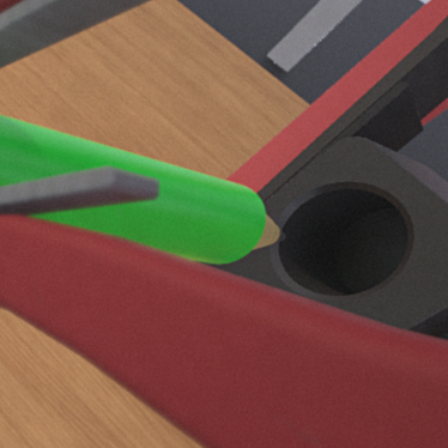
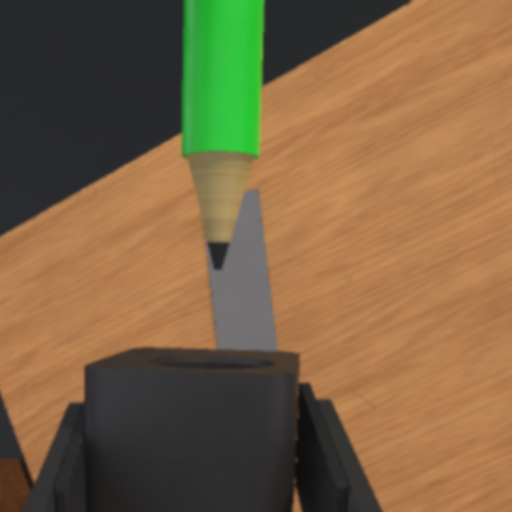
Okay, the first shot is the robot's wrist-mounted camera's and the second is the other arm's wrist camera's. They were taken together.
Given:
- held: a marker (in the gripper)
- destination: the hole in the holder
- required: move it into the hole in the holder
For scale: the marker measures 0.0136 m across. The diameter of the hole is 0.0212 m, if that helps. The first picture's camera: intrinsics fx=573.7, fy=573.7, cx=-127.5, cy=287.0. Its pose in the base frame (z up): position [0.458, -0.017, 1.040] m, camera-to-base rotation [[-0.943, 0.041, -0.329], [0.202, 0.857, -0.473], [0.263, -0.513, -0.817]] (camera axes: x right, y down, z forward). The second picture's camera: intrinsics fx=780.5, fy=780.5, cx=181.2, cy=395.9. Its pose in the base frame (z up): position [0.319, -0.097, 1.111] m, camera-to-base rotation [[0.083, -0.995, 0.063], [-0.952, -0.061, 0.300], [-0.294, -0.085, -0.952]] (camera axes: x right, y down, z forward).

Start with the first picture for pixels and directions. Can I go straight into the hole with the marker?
Yes. It's lined up and straight, so guide it straight in.
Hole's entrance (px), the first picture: (335, 241)
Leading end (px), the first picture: (281, 236)
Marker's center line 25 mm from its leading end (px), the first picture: (203, 219)
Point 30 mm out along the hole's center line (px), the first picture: (253, 222)
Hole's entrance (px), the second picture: (210, 361)
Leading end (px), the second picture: (217, 270)
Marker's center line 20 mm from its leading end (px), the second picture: (220, 154)
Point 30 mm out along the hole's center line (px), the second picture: (214, 190)
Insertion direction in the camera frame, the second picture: [-0.02, 0.99, 0.14]
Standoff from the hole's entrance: 16.3 mm
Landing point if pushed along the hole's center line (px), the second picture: (215, 360)
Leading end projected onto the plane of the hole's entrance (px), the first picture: (322, 246)
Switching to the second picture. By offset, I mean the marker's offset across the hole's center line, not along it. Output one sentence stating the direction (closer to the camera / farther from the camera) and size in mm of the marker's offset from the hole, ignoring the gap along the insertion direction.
The marker is 2.0 mm farther from the camera.
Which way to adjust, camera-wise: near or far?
Near.
